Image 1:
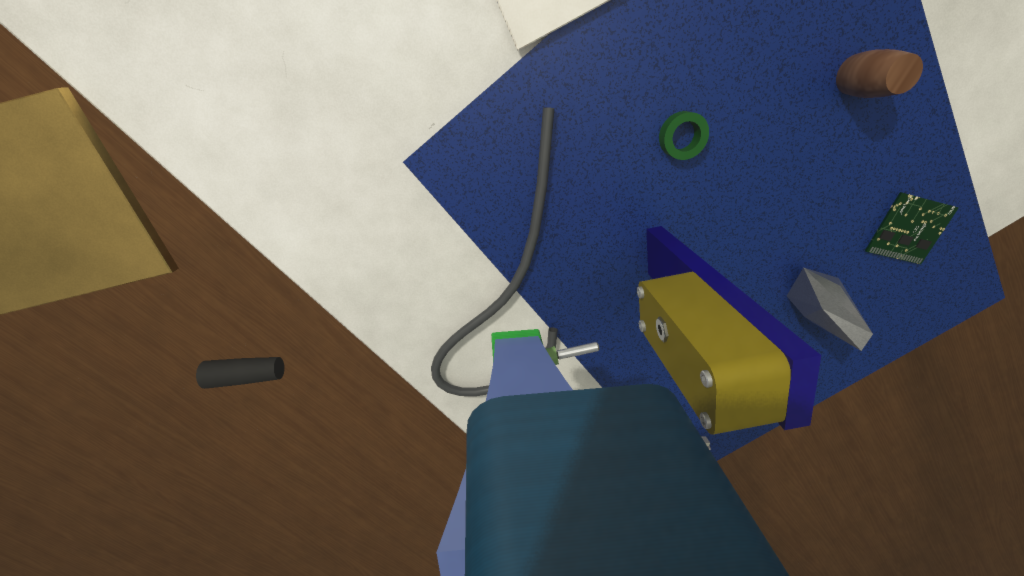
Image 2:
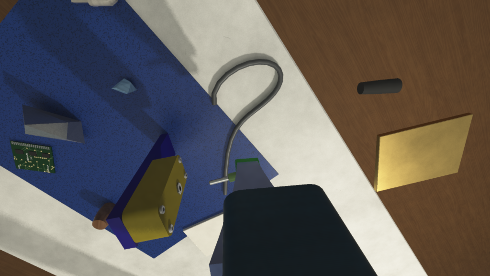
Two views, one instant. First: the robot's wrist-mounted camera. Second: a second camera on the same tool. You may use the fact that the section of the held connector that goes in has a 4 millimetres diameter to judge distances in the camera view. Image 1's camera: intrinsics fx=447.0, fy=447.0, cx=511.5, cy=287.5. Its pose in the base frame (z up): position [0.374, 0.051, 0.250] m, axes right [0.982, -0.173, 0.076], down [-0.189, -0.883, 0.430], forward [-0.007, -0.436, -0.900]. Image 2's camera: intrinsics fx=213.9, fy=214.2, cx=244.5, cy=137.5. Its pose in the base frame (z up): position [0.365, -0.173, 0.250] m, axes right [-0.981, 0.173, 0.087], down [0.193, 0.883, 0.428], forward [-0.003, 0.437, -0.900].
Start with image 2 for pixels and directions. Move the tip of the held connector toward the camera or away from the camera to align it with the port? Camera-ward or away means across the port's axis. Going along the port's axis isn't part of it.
away
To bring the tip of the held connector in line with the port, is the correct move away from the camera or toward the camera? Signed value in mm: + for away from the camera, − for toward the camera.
2.2
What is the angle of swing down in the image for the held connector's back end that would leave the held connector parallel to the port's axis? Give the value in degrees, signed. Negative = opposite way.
3
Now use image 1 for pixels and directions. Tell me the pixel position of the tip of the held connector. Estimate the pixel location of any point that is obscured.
[598, 346]
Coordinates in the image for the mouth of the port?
[660, 329]
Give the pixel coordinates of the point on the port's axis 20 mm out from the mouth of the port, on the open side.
[614, 338]
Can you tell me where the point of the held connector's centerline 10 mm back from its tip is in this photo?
[575, 351]
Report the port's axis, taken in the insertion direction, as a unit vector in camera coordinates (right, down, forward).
[0.98, -0.19, -0.01]
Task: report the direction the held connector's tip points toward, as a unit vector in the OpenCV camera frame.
[0.97, -0.22, -0.05]
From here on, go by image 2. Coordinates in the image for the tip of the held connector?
[209, 183]
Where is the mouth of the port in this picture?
[180, 188]
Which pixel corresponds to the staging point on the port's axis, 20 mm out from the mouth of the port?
[201, 183]
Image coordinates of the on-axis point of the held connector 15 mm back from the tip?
[225, 178]
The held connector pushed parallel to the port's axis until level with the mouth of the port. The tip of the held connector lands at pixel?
[179, 189]
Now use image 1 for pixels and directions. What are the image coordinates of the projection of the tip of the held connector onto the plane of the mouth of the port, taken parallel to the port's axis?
[662, 334]
